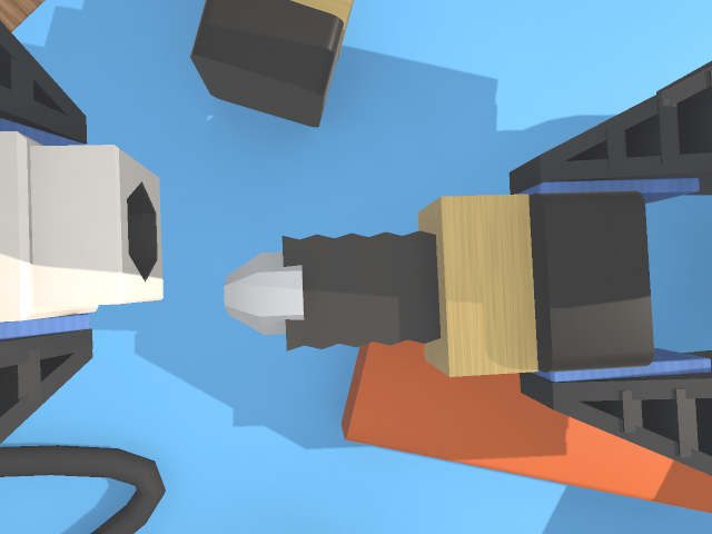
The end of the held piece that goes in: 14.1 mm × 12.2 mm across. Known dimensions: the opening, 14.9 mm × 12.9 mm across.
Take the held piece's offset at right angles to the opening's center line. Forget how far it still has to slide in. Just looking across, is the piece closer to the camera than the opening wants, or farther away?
farther away
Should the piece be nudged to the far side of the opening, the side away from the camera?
No
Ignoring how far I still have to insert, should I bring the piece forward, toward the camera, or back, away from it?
I should bring it forward.
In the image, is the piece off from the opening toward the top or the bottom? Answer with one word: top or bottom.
bottom
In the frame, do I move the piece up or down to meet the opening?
up
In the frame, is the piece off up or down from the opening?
down
